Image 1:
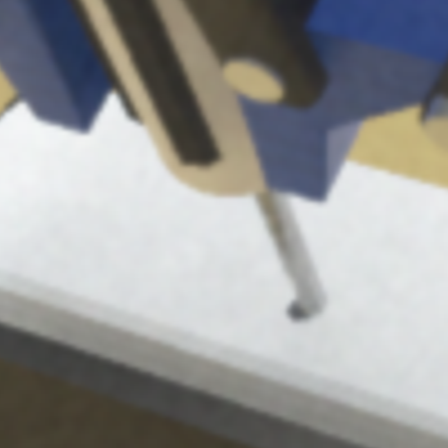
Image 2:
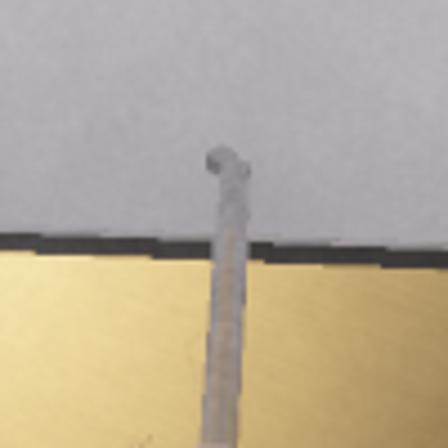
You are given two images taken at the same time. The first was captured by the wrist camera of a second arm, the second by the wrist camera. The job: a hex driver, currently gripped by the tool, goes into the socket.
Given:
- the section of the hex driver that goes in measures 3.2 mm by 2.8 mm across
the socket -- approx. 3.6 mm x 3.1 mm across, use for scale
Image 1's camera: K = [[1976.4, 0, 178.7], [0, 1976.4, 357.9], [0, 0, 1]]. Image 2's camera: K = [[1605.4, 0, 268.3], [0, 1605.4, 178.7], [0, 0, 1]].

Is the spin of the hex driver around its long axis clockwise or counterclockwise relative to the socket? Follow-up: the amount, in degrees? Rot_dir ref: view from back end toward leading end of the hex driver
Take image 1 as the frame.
Can't tell exactly from this view: probably between 15° clockwise and 19° counterclockwise. I'd look again from closer, or from another side.
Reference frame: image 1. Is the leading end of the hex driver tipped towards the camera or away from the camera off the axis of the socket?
away
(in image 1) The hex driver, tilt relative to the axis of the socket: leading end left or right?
right
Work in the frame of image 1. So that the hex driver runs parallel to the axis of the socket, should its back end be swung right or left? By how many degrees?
right, 9°
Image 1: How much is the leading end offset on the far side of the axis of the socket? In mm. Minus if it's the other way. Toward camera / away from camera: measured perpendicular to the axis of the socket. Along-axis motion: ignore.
-1
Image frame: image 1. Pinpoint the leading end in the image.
(313, 304)
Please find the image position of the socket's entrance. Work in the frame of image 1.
(301, 310)
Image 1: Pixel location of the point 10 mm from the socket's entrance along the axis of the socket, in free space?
(299, 243)
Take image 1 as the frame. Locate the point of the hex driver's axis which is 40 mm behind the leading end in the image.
(239, 118)
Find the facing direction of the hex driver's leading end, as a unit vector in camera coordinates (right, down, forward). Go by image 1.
[0.23, 0.39, 0.89]
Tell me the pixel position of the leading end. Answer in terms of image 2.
(235, 167)
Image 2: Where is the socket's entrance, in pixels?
(221, 161)
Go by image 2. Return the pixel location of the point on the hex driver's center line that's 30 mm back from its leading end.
(220, 412)
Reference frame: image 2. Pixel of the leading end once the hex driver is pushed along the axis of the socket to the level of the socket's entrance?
(236, 162)
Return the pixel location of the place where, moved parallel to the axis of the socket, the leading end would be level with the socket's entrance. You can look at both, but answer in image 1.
(314, 314)
